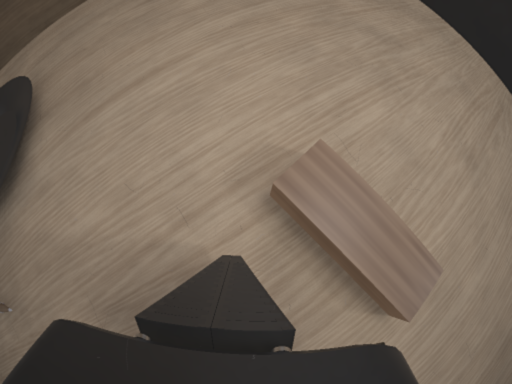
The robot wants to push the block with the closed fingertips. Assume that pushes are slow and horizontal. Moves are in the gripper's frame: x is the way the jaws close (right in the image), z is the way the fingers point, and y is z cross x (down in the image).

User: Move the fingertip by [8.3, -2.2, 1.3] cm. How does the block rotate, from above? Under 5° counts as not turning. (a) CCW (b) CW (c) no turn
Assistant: b

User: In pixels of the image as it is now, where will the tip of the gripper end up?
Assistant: [387, 218]
